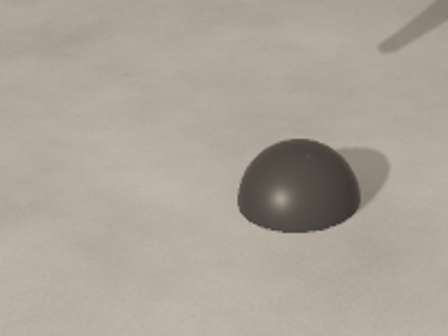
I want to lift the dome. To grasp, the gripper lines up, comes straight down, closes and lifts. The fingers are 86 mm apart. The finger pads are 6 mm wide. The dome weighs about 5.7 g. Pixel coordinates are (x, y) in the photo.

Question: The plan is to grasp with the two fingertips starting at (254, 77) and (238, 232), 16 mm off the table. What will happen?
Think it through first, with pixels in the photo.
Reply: Way in: clear.
Between the pads: nothing. They close 3 mm short of it.
Answer: The fingers miss it, and close on air.
